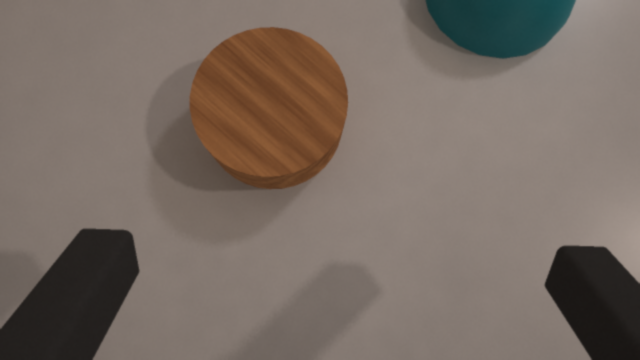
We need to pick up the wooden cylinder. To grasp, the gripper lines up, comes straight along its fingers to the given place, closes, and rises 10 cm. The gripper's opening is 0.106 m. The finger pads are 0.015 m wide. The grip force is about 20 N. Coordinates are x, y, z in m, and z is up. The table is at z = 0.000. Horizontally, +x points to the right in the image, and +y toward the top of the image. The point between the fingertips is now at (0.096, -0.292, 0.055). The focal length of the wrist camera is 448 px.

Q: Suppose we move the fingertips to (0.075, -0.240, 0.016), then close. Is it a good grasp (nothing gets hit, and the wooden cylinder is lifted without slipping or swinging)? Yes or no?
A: Yes

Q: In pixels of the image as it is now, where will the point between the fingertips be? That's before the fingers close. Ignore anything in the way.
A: (276, 115)

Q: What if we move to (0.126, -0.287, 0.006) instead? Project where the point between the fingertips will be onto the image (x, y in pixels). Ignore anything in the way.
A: (415, 250)

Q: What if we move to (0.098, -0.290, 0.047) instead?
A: (351, 251)

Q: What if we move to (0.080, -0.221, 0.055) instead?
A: (289, 8)

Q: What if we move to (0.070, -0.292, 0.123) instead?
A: (162, 244)

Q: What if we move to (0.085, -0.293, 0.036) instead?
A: (304, 266)

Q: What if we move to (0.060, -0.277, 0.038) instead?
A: (221, 208)
